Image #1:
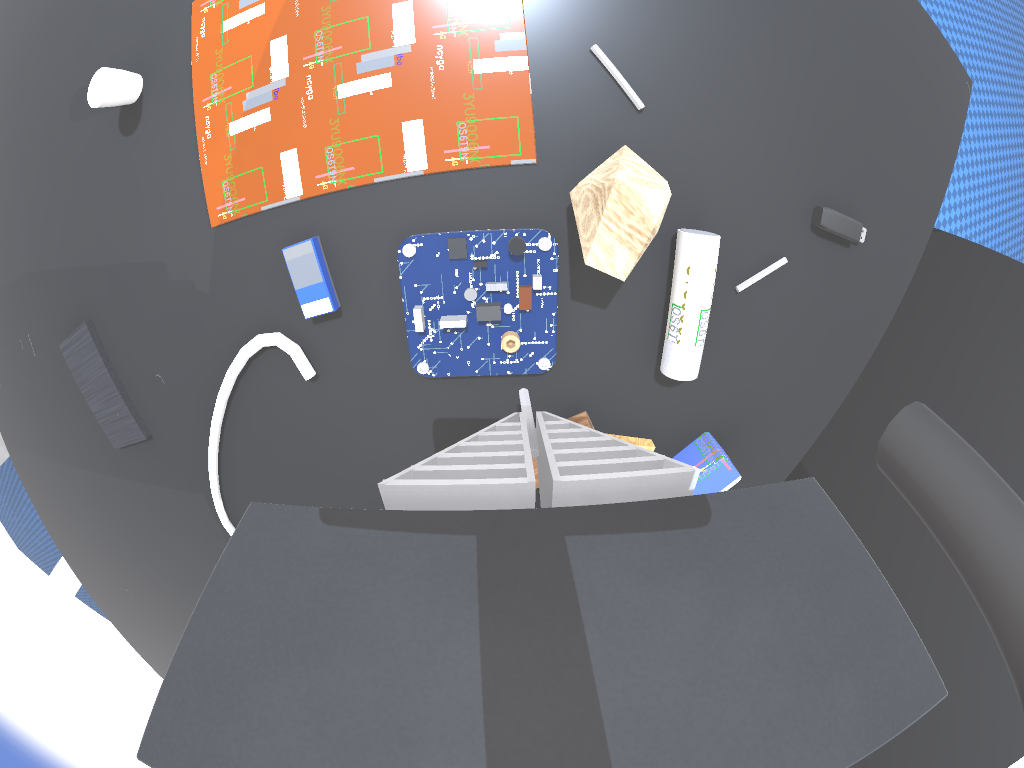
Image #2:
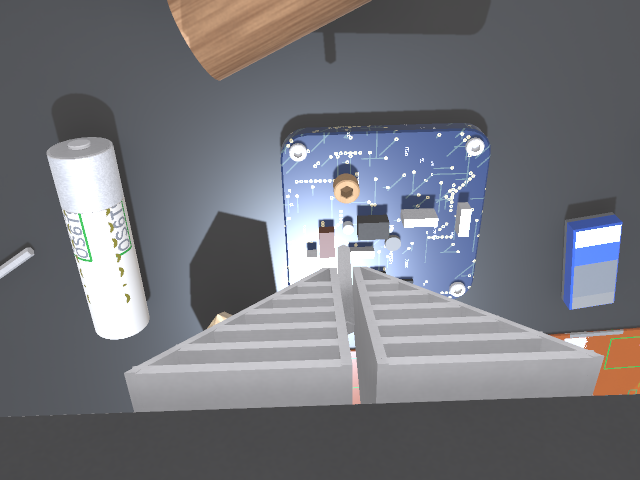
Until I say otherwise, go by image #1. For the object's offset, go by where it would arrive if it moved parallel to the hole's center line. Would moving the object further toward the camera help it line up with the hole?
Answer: Yes
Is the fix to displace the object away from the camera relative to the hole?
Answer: No
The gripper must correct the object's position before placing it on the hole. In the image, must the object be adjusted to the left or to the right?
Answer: To the left
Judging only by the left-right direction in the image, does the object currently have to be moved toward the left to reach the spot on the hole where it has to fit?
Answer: Yes
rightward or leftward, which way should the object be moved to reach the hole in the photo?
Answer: leftward
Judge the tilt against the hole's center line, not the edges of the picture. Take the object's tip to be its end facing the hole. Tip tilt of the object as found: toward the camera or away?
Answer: As found, the tip is tilted 2° toward the camera.
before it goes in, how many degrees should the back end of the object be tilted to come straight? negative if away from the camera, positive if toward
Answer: +2°
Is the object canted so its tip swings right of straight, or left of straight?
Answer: Left
